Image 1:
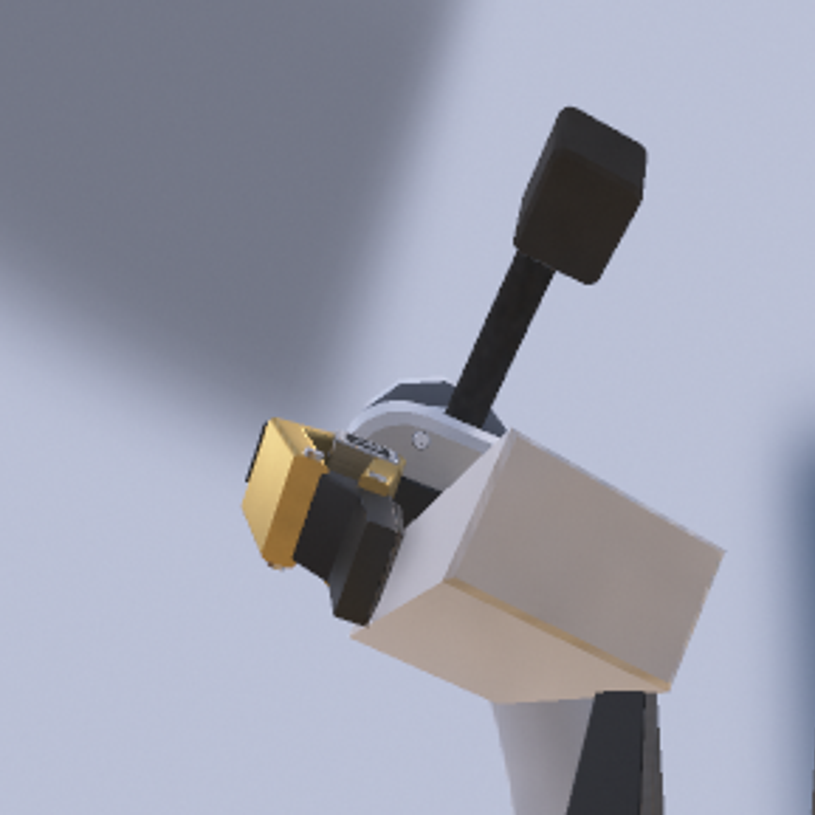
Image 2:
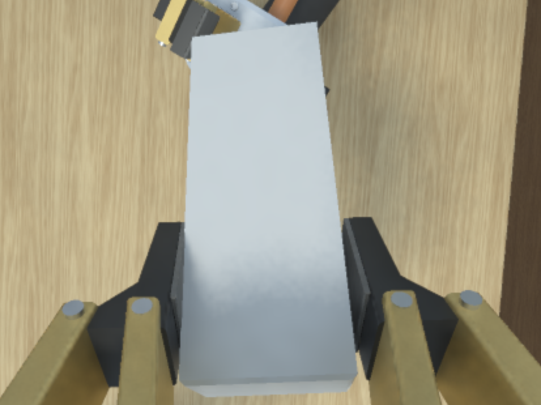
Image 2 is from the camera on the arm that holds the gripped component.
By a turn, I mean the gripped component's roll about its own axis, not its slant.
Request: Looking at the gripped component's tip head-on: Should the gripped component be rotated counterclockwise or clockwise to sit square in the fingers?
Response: Counterclockwise

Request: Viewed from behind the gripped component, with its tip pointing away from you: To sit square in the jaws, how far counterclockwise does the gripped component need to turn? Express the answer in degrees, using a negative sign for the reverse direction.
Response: -7

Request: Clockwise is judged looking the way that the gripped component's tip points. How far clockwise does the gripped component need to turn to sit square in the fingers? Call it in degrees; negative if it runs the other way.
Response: 7

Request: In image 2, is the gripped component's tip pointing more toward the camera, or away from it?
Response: Away
